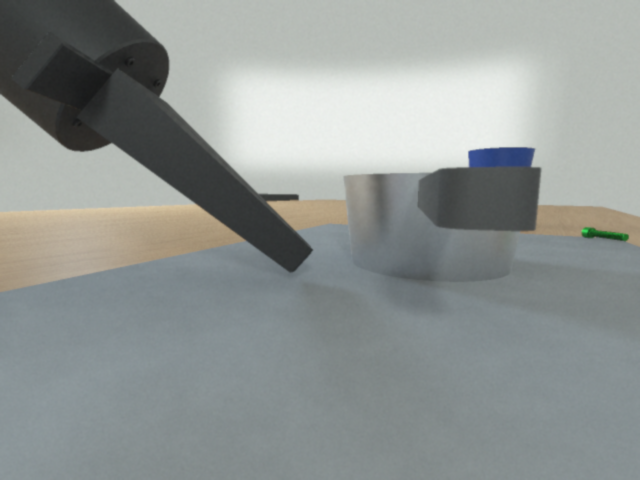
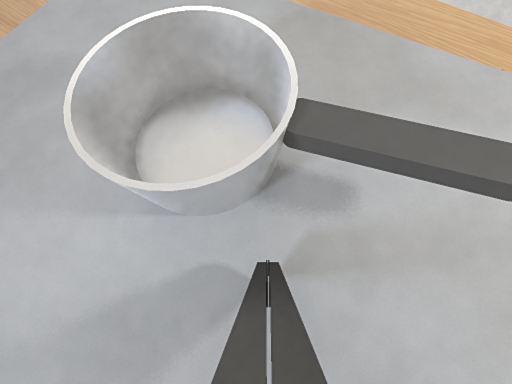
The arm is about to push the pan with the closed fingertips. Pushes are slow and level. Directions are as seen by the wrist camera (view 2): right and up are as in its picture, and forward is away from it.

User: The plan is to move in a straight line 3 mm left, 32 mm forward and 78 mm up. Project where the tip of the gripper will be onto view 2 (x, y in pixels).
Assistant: (261, 144)

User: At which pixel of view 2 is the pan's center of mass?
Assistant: (209, 128)

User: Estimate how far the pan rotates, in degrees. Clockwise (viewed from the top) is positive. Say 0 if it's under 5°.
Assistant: -24
